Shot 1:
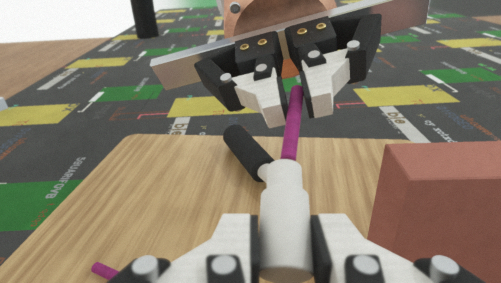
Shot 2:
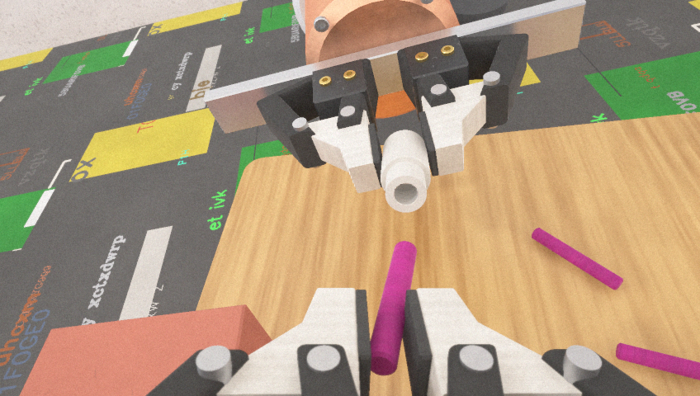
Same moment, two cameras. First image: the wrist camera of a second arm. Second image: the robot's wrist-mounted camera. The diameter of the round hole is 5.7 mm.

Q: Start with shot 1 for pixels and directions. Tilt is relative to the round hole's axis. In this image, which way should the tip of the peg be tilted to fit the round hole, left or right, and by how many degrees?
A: Right, 7 degrees

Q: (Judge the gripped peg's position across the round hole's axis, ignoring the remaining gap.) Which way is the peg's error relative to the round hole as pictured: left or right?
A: Right

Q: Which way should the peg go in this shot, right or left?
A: It should go left.

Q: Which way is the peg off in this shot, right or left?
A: It's off to the right.

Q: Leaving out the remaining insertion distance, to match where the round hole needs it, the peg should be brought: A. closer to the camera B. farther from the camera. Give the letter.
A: A

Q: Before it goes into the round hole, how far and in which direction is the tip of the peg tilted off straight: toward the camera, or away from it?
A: 2° away from the camera

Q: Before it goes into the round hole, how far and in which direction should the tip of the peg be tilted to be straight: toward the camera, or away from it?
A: 2° toward the camera

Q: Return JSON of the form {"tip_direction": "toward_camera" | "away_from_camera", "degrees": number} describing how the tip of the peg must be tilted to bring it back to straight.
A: {"tip_direction": "toward_camera", "degrees": 2}
